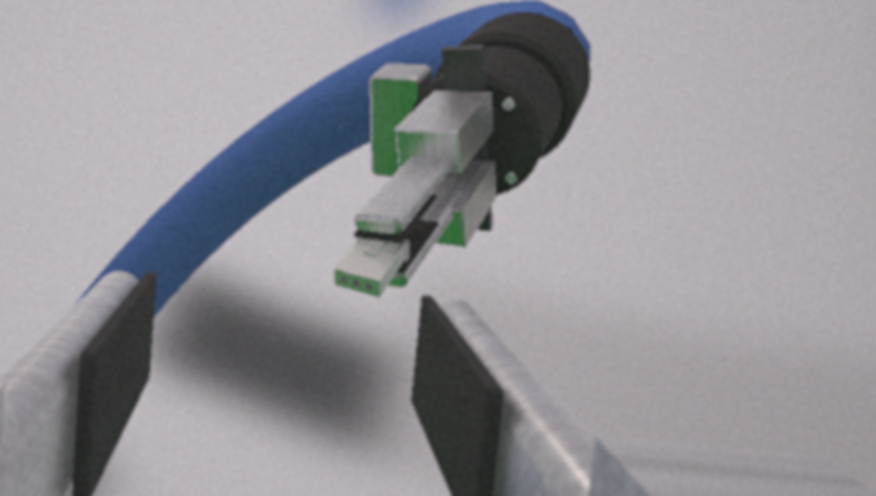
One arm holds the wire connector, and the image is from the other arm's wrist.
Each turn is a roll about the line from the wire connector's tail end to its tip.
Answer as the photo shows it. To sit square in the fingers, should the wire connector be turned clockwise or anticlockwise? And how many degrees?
anticlockwise, 7 degrees
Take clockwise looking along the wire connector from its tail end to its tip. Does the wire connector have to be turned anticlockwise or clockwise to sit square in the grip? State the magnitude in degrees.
clockwise, 7 degrees
